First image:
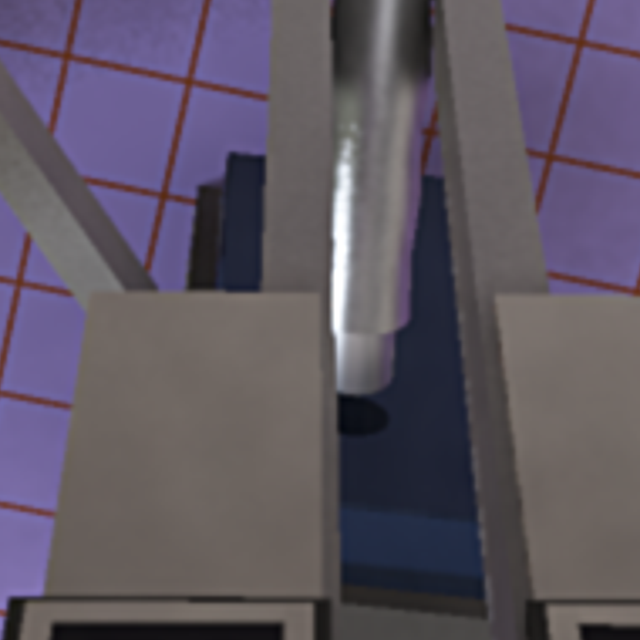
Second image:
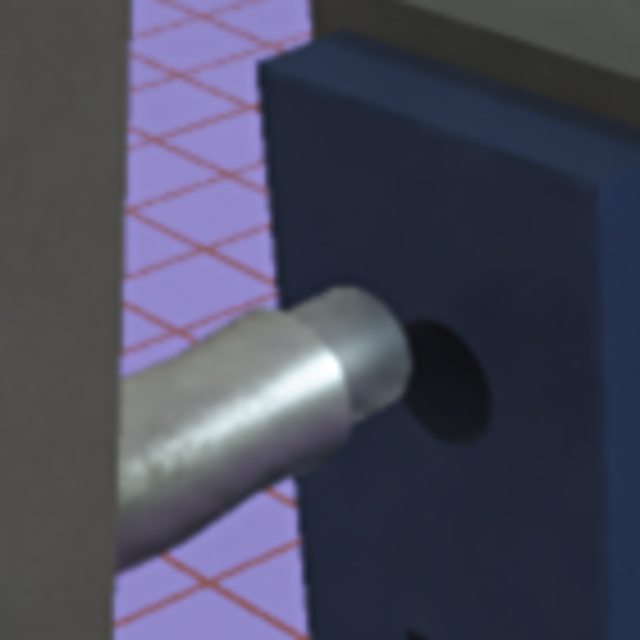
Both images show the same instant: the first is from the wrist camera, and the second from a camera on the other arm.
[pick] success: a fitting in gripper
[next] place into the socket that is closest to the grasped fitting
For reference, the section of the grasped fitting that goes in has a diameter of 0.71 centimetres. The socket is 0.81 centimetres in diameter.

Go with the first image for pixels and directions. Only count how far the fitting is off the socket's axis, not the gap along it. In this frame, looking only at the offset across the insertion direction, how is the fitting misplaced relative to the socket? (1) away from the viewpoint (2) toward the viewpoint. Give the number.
2

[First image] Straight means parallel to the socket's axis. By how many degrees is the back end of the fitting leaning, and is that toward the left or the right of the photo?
3°, toward the left.
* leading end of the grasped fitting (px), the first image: (352, 377)
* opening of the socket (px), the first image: (346, 414)
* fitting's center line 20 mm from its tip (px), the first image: (369, 168)
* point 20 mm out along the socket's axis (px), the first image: (376, 214)
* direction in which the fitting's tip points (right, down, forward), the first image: [-0.07, 0.97, 0.22]
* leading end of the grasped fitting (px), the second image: (365, 344)
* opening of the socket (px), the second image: (441, 383)
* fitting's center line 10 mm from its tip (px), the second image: (241, 411)
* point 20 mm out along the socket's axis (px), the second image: (185, 513)
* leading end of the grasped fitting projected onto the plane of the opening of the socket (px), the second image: (443, 306)
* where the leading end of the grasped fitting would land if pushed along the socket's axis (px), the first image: (342, 441)

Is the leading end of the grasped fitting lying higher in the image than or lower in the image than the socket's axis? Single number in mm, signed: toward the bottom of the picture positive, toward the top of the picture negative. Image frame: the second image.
-3.9

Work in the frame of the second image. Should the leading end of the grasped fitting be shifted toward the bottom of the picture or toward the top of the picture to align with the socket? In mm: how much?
3.9 mm down
